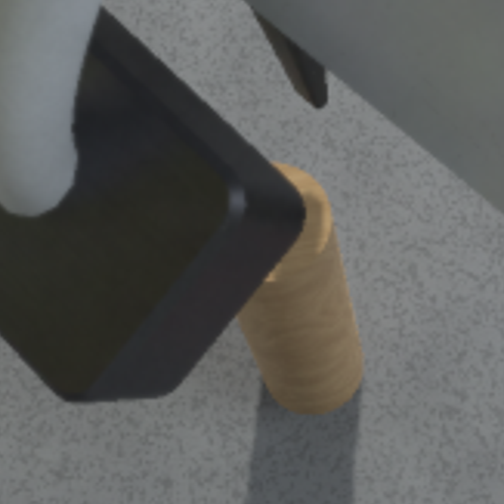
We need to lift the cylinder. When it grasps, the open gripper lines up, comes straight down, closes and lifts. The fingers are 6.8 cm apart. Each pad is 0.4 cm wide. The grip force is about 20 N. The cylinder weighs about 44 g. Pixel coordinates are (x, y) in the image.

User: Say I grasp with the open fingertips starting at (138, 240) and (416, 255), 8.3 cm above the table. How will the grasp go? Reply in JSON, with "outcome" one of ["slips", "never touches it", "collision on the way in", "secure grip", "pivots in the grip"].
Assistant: {"outcome": "secure grip"}
